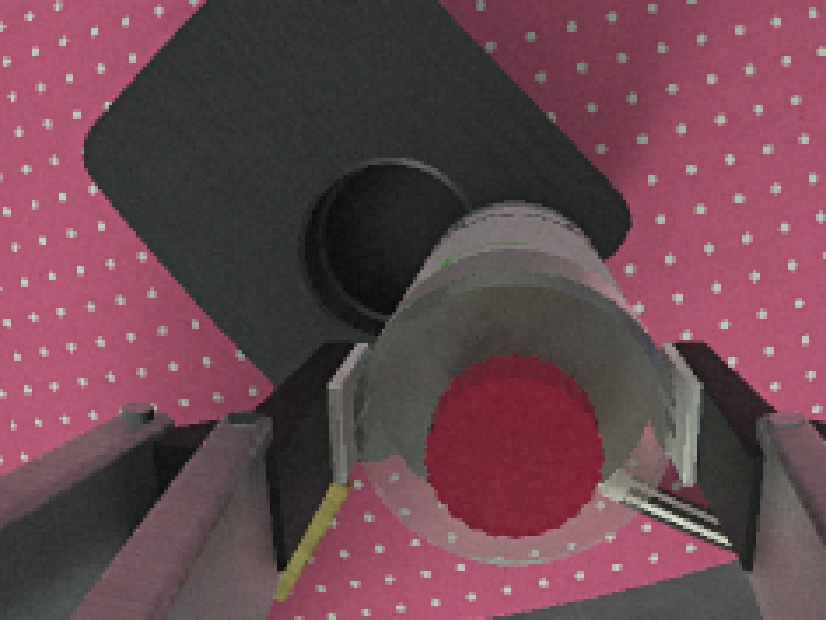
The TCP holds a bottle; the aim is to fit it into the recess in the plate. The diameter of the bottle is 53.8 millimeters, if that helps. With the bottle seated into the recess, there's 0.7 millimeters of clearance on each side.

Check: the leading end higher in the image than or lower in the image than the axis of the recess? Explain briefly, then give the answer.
Leading end at (514, 289), recess at (389, 252)
Gap along the axis ≈ 5.2 mm
Pushed straight in, it lands at (514, 286)
Its miss has a component of 32.7 px down in the image
Scale that way ≈ 3.19 px/mm
Offset = 32.7 / 3.19 = 10.3 mm
=> lower

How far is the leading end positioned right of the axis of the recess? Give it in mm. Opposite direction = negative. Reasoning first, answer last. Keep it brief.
Leading end at (514, 289), recess at (389, 252)
Gap along the axis ≈ 5.2 mm
Pushed straight in, it lands at (514, 286)
Its miss has a component of 124.8 px right
Scale that way ≈ 3.25 px/mm
Offset = 124.8 / 3.25 = 38.4 mm
=> 38.4

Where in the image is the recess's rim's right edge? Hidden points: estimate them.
(478, 253)

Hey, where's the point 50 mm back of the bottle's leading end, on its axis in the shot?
(514, 331)

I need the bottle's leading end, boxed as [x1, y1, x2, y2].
[432, 208, 596, 367]

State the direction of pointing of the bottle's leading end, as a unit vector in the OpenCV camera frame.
[0.00, 0.00, 1.00]

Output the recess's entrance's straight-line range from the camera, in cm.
25.3 cm
